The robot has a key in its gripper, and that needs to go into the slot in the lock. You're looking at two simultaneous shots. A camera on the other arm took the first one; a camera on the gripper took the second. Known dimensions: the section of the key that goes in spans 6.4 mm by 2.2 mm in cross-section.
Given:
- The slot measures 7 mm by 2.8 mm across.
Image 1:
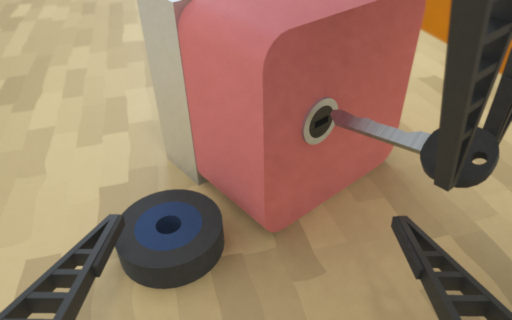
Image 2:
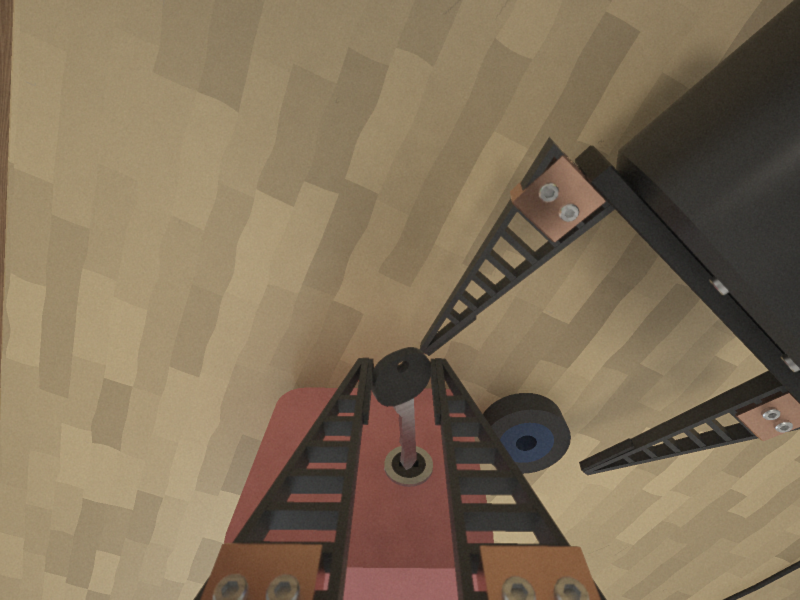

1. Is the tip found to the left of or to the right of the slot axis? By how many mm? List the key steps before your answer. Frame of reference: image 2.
Tip at (407,466), slot at (408,463)
Gap along the axis ≈ 4.0 mm
Pushed straight in, it lands at (407,474)
Its miss has a component of 1.4 px to the left
Scale that way ≈ 2.81 px/mm
Offset = 1.4 / 2.81 = 0.5 mm
Answer: Left, 0.5 mm

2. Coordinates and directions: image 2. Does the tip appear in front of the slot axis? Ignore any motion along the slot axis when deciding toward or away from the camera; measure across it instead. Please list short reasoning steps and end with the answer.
Image 2: tip at (407,466), slot at (408,463)
Image 1: tip at (332,113), slot at (321,121)
Let g be the gap along the axis, d the offset away from image 2's camera, and s the offset to the right in image 2
s ≈ -0.5 mm
In image 2 it looks -0.9 mm out along the axis: 0.66 g + 0.75 d = -0.9
In image 1 it looks -4.1 mm across the axis (down is positive): 0.8 d + 0.6 s = -4.1
Solving: g = 4.0 mm, d = -4.7 mm
Answer: Yes

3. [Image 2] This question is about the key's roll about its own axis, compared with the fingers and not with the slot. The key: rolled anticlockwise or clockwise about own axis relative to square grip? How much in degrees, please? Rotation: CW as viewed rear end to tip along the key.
Anticlockwise, 28 deg

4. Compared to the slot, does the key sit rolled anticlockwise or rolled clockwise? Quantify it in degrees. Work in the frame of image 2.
Anticlockwise, 28 deg

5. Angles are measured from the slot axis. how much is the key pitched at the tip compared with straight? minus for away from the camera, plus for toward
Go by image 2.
-6°

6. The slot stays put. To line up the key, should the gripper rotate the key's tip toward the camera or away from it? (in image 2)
Rotate the tip 6° toward the camera.

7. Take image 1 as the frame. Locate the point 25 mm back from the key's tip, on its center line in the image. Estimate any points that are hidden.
(399,135)

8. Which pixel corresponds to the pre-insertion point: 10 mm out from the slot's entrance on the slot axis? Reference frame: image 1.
(343,133)

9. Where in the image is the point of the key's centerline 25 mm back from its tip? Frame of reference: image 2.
(404,417)

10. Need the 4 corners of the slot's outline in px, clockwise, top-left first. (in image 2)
(399,460), (418,460), (418,466), (398,466)

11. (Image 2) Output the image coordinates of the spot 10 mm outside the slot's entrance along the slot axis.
(409,443)

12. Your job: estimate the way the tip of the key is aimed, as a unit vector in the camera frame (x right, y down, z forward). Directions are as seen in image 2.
[0.05, 0.83, 0.56]

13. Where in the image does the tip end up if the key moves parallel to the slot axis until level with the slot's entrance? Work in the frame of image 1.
(323,109)
